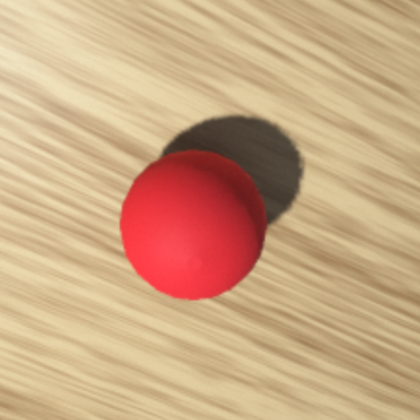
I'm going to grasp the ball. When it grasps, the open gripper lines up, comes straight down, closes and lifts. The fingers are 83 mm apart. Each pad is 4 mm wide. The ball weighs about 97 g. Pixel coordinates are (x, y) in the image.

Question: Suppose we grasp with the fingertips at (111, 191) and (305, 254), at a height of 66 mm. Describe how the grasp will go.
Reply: The fingers miss it, and close on air.
